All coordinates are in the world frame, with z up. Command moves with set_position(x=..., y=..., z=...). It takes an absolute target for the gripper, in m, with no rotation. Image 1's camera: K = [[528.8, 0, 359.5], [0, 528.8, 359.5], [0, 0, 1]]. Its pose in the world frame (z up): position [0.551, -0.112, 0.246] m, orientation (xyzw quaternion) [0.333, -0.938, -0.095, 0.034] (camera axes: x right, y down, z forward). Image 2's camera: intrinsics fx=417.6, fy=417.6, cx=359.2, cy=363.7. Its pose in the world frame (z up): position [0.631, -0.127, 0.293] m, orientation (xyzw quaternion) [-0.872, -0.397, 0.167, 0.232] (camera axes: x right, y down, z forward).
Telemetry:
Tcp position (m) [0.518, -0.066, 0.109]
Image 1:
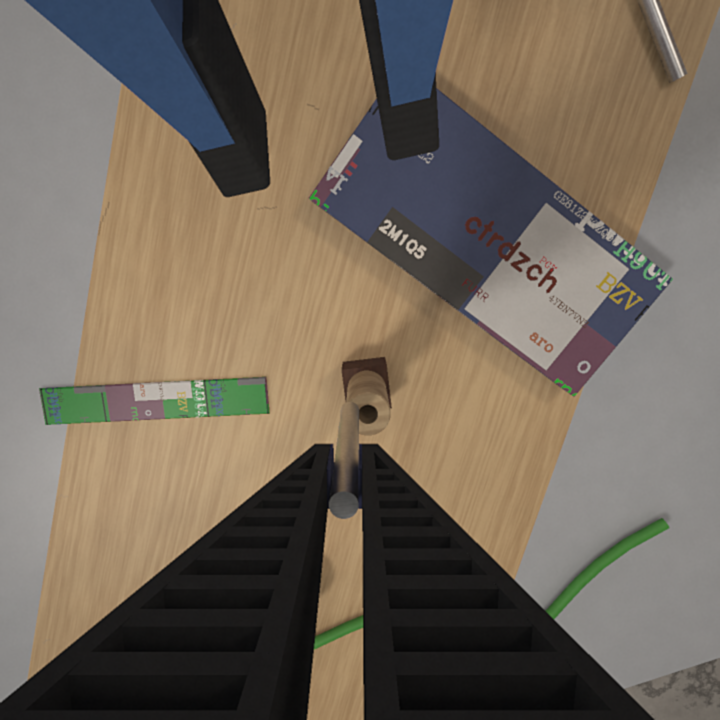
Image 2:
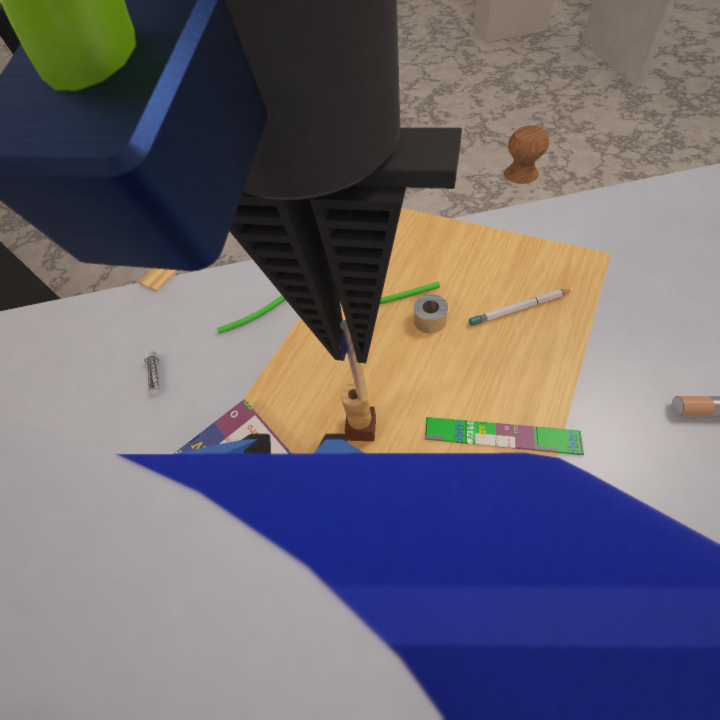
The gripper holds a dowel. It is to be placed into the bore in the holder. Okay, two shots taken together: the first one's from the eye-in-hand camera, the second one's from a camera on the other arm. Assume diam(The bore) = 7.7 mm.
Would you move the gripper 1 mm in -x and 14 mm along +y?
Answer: set_position(x=0.517, y=-0.052, z=0.109)

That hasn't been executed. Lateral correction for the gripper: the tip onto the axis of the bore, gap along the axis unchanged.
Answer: set_position(x=0.512, y=-0.069, z=0.109)
